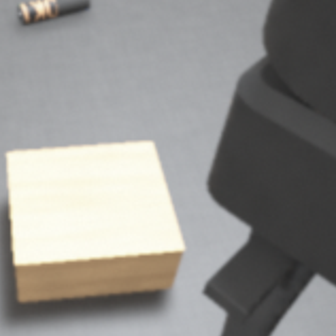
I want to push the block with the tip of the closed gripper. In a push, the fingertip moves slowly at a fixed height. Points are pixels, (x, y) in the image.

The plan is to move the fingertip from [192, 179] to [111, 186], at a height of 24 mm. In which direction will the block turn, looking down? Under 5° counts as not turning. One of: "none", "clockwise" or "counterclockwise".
counterclockwise
